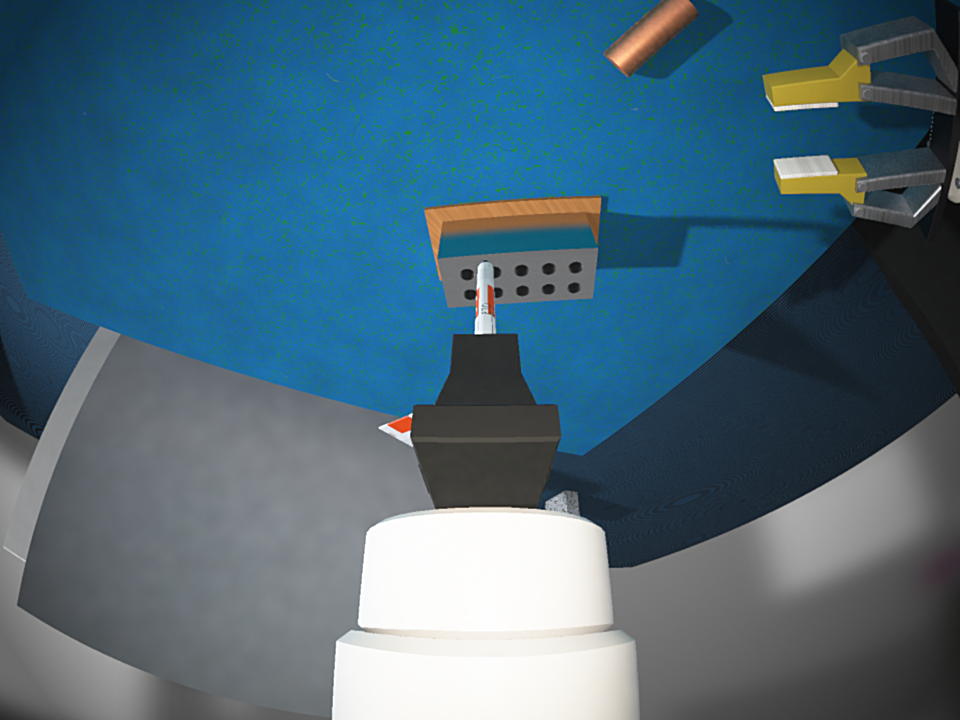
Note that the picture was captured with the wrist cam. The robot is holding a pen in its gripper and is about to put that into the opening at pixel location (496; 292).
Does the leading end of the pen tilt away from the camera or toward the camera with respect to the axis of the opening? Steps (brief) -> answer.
If it were straight, the pen would be seen about 37° from end-on
It's seen about 21° from end-on
Its rear end leans 37 - 21 = 16° toward the camera, so its leading end points away from the camera
=> away
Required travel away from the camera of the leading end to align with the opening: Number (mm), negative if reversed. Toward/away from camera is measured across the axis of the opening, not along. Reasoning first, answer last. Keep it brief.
Leading end at [485, 259], opening at [496, 292]
Gap along the axis ≈ 6.5 mm
Pushed straight in, it lands at [485, 252]
Its miss has a component of 40.1 px toward the camera
Scale that way ≈ 1.33 px/mm
Offset = 40.1 / 1.33 = 30.2 mm
=> 30.2
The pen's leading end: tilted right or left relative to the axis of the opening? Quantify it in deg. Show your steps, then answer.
Leading end at [485, 259]
50 mm back along its center line: [485, 301]
If it were straight, that would be at [485, 325]
The difference has a component of 0.4 px right
At about 2.24 px/mm, that's 0.4 / 2.24 = 0.2 mm
Its rear end leans asin(0.2 / 50) = 0° that way
=> 0 deg
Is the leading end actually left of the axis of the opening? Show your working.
Leading end at [485, 259], opening at [496, 292]
Gap along the axis ≈ 6.5 mm
Pushed straight in, it lands at [485, 252]
Its miss has a component of 10.1 px left
Scale that way ≈ 1.72 px/mm
Offset = 10.1 / 1.72 = 5.9 mm
=> yes
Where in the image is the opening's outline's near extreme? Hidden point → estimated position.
[496, 287]
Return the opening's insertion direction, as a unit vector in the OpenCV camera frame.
[0.00, -0.77, 0.64]
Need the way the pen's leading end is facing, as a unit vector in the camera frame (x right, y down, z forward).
[0.00, -0.57, 0.82]
